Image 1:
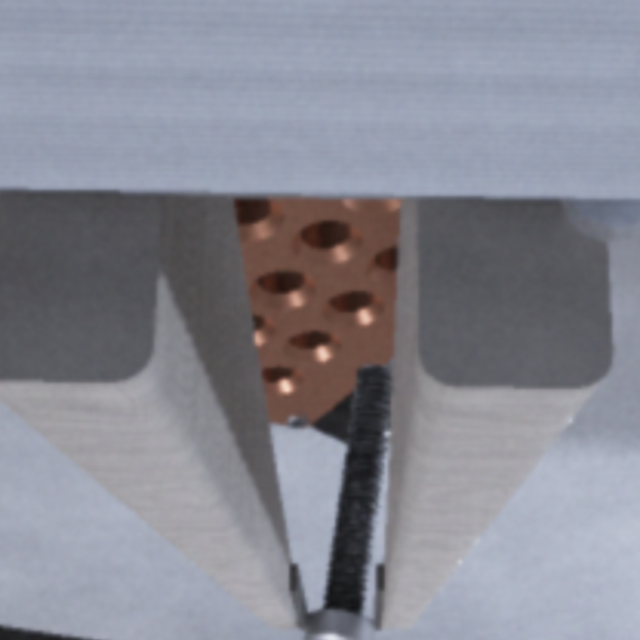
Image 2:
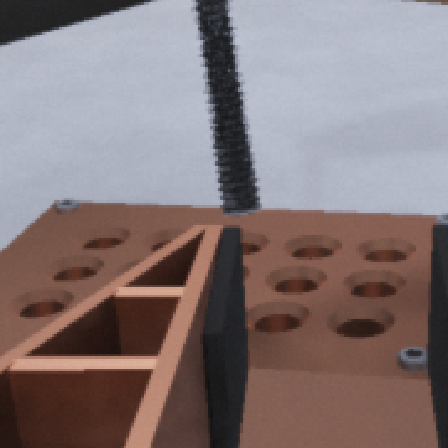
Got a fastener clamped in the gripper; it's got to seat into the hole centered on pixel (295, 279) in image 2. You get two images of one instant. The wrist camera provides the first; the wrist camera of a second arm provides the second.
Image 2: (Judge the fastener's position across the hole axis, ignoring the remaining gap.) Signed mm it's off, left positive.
9.5 mm

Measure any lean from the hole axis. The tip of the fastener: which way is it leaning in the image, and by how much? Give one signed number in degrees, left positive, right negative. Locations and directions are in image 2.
-4°

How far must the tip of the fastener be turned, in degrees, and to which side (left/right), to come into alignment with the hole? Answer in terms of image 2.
4 degrees, left

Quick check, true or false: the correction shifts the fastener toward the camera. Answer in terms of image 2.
False

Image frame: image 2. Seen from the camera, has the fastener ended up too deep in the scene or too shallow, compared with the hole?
Too shallow

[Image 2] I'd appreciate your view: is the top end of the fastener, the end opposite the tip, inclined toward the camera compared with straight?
No

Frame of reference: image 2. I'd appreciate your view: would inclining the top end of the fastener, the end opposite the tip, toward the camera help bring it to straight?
Yes

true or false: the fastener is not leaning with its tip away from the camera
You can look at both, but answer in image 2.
true
